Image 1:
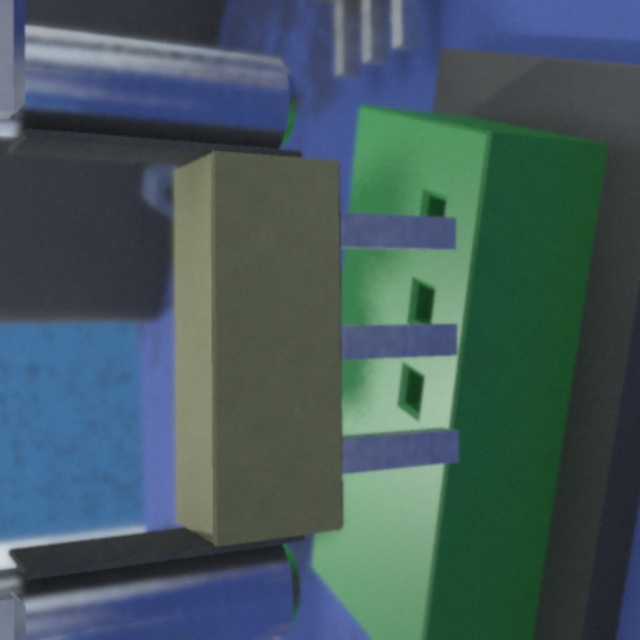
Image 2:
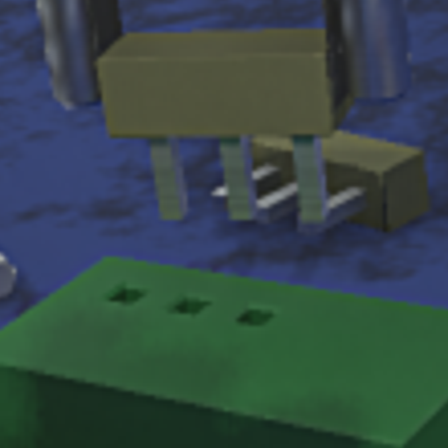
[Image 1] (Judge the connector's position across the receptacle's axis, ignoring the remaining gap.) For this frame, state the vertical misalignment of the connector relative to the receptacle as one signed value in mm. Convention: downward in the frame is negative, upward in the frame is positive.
-4.2 mm
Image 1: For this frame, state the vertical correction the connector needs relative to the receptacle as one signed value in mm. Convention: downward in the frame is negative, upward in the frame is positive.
+4.2 mm
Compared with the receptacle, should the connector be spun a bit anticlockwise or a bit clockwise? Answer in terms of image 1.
clockwise
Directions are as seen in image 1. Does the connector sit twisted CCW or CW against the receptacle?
It sits twisted 15° CCW.
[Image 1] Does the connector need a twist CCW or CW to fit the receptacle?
It needs a 15° twist CW.
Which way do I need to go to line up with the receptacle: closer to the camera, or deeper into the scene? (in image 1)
Deeper into the scene.
